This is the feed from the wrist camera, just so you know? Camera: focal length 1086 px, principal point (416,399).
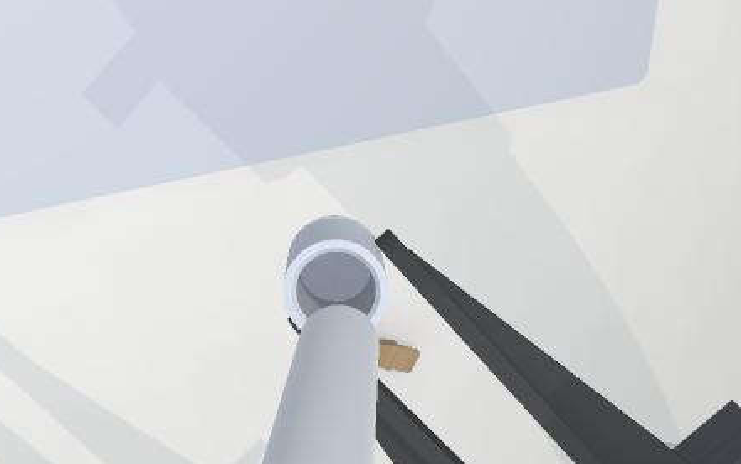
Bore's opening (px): (336,292)
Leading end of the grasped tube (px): (339,343)
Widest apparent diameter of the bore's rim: 80 px
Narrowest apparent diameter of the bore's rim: 78 px
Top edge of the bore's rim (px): (335,252)
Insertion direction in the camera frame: [-0.08, -0.33, 0.94]
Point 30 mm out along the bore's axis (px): (337,327)
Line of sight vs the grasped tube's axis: 16°
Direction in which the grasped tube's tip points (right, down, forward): [-0.02, -0.33, 0.95]
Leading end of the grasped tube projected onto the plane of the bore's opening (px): (338,313)
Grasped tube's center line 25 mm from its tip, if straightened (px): (340,381)

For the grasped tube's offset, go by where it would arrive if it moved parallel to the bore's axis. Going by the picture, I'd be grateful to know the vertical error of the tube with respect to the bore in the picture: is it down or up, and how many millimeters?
Down, 5.0 mm

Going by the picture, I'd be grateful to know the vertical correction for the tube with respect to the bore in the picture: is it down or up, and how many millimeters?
Up, 5.0 mm

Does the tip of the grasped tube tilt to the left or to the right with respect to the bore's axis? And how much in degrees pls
3° right

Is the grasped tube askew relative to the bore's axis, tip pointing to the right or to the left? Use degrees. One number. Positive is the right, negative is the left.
3
